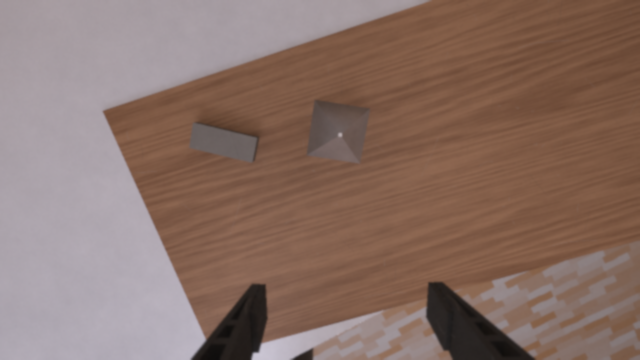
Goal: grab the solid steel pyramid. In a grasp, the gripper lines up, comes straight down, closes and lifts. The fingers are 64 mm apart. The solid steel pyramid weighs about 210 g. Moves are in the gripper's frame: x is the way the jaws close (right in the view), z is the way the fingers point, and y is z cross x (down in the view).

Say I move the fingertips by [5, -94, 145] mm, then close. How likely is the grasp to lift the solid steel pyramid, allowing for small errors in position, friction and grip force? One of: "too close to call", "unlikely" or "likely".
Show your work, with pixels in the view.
Open fingertips: [298, 87] and [378, 86]
Their height above the table: 16 mm
Way in: clear.
Between the pads: nothing. They close 14 mm to the side of it.
Answer: unlikely
